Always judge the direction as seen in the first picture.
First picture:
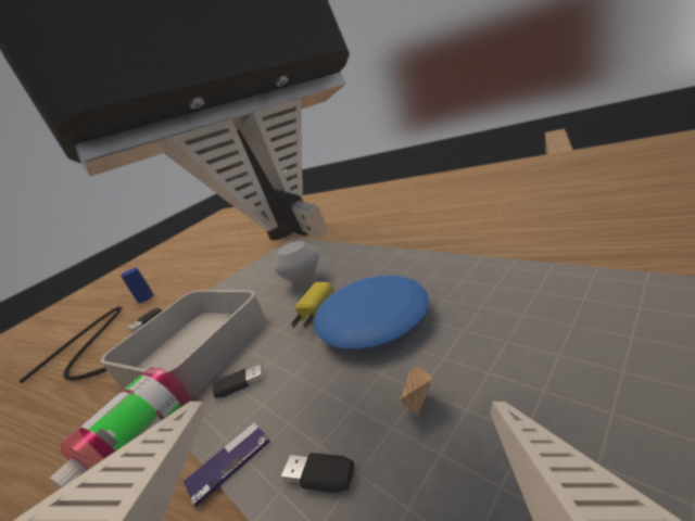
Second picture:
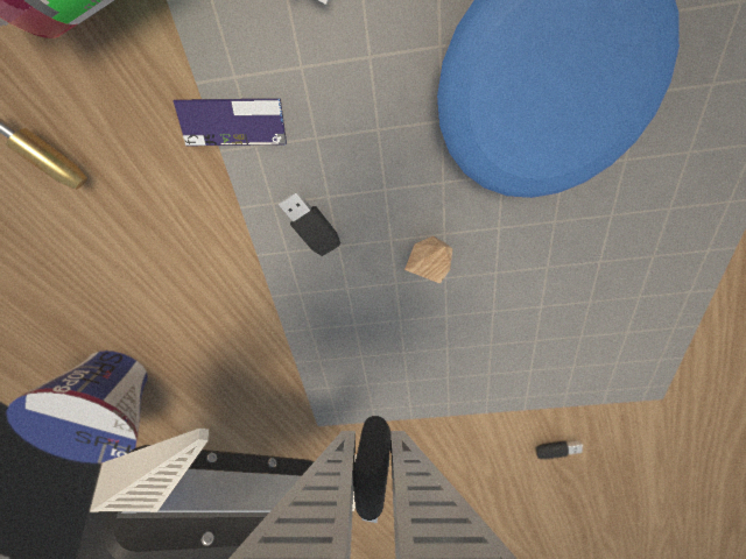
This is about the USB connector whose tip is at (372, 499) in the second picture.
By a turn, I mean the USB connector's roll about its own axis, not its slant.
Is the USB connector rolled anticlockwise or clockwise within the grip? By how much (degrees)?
Anticlockwise, 10°
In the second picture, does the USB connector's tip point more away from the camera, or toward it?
Away
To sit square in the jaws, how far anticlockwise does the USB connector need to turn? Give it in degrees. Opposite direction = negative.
-10
